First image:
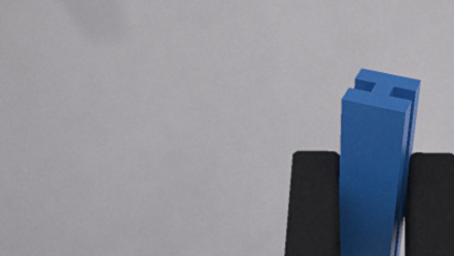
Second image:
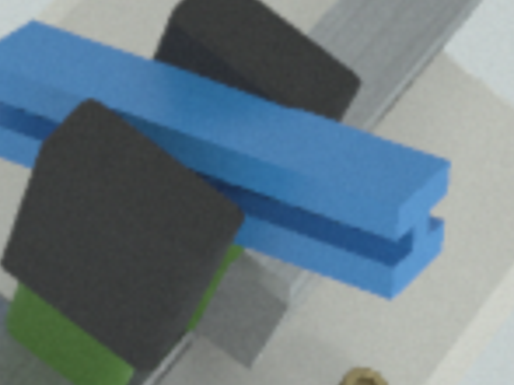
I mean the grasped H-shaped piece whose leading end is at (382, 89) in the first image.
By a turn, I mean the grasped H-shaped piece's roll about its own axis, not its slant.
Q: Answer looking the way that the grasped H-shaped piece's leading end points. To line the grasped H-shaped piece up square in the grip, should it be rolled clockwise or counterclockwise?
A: clockwise
